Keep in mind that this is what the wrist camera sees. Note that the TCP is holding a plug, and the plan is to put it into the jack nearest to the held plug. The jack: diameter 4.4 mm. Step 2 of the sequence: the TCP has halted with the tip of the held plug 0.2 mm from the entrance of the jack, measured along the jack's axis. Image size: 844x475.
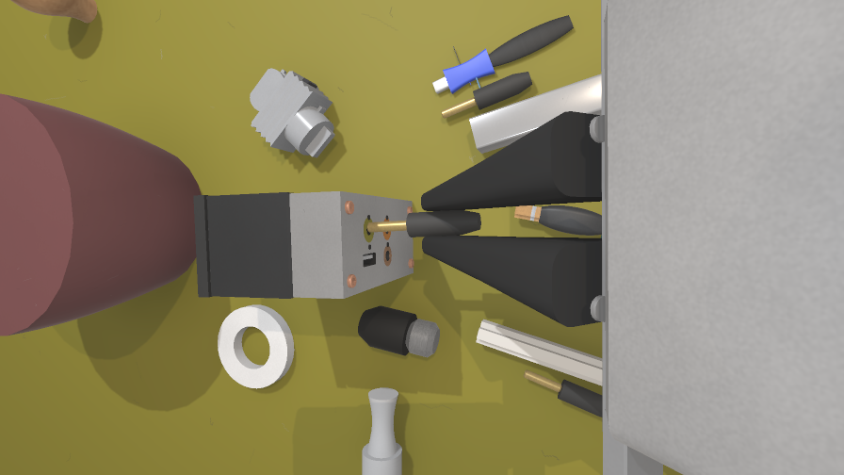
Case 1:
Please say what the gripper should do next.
Swing the plug's rear end 2 degrees away from the viewer, pivoting on its tip. Move the plug 1.0 mm toward the bottom of the picture and 0.8 mm away from the viewer. Then push it straight in.
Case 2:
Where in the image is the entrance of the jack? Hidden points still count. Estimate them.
(368, 229)
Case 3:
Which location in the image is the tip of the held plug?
(368, 227)
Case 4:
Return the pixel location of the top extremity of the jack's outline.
(368, 224)
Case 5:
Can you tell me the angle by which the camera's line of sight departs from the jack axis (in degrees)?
66
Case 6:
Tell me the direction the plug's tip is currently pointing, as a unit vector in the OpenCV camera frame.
[-0.95, 0.04, 0.32]
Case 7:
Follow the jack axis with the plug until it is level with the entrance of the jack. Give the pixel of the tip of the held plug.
(367, 227)
